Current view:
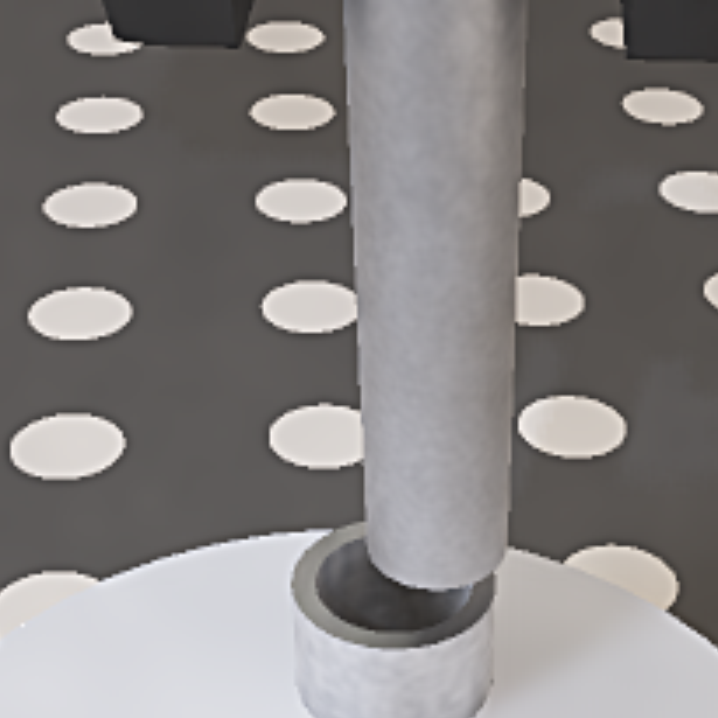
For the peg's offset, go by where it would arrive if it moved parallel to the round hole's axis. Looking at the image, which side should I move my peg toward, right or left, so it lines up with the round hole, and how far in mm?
Left, 3.1 mm
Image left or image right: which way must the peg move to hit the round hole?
Image left
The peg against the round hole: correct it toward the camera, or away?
away
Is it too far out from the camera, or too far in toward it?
Too far in toward the camera, 0.6 mm.
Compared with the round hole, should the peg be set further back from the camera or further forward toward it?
Further back
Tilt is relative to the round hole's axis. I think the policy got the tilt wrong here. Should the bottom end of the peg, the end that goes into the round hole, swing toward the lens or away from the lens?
toward
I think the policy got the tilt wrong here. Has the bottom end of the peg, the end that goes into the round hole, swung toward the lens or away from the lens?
away
